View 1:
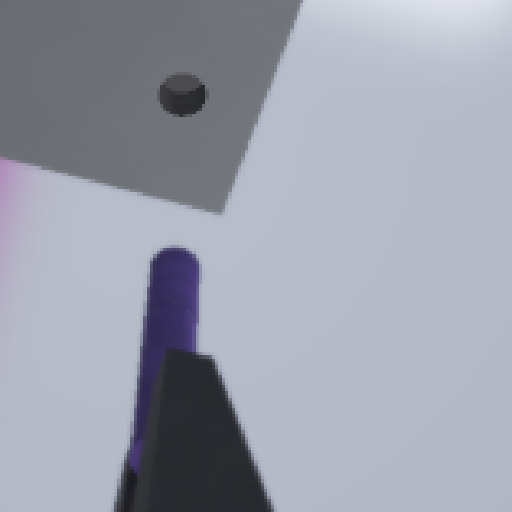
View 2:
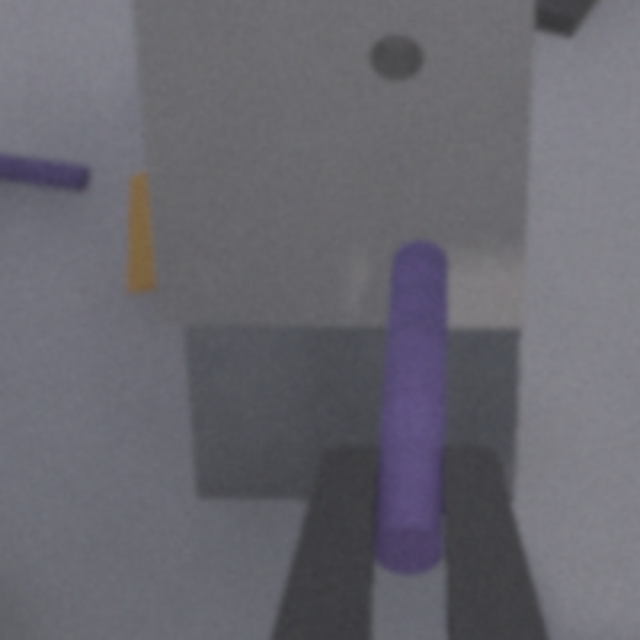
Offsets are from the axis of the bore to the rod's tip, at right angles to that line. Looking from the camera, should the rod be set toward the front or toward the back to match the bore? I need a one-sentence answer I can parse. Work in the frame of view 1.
It should be set toward the front.
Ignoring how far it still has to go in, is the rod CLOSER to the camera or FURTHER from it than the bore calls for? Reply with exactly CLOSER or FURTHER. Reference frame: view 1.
FURTHER
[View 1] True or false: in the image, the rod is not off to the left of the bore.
False
